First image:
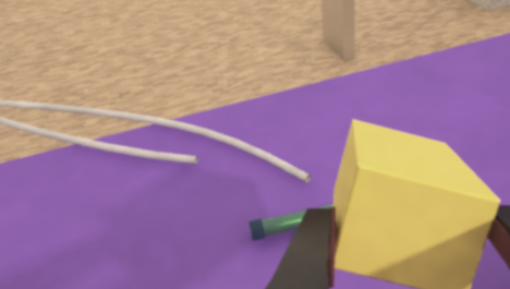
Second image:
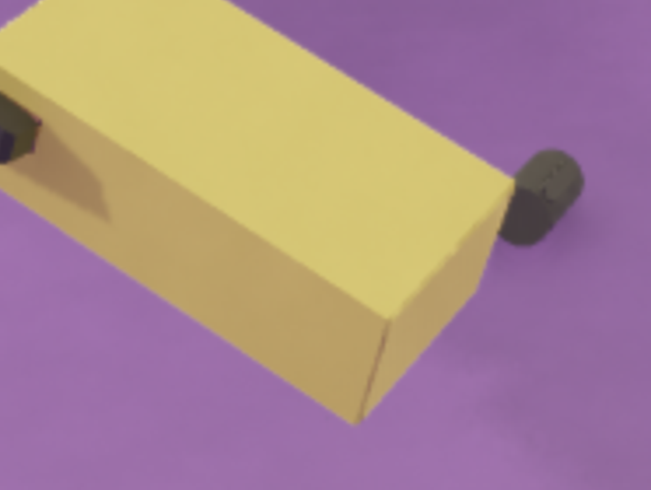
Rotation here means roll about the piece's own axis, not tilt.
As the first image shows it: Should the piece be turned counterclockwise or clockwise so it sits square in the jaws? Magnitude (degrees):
16° counterclockwise
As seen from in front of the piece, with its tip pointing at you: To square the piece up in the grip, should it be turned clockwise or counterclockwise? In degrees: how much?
16° clockwise
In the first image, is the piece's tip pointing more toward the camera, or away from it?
away
